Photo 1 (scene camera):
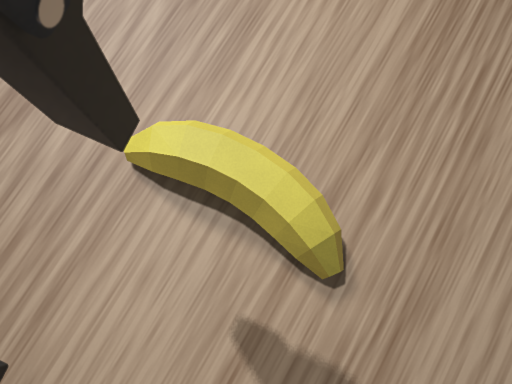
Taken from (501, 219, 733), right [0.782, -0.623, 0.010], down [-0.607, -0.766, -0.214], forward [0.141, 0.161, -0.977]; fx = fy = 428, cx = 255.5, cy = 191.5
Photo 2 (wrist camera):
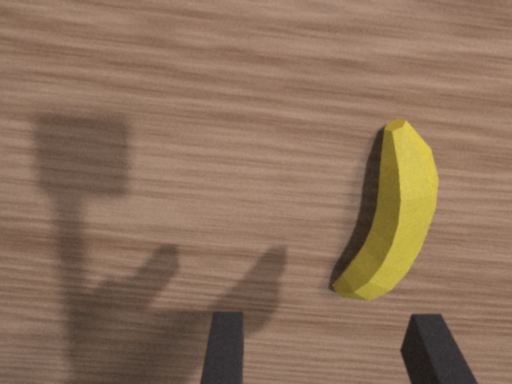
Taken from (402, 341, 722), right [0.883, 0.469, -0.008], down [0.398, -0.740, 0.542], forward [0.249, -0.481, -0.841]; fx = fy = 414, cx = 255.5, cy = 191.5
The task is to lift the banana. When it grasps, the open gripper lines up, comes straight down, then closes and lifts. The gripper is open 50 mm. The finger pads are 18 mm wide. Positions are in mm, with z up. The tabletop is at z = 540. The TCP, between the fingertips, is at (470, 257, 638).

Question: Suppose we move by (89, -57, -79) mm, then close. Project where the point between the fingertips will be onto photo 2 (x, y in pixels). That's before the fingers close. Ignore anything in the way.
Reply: (379, 324)

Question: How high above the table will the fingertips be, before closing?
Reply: 19 mm

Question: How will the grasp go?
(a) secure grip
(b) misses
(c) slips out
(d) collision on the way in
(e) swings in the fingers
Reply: b

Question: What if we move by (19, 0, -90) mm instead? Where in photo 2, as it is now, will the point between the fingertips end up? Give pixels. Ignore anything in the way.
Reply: (333, 196)

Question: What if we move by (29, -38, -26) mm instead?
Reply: (325, 355)
